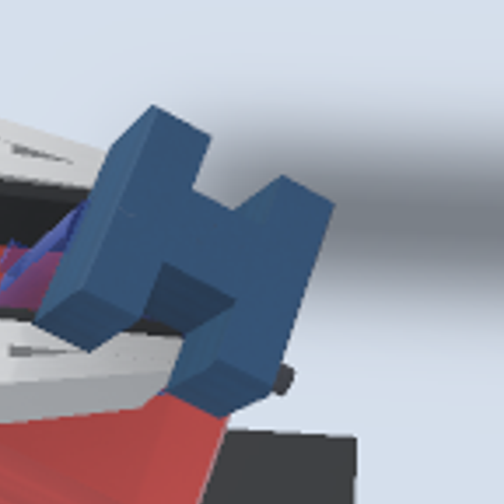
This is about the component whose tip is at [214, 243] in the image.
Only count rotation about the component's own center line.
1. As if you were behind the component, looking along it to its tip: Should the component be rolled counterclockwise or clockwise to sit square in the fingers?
Clockwise
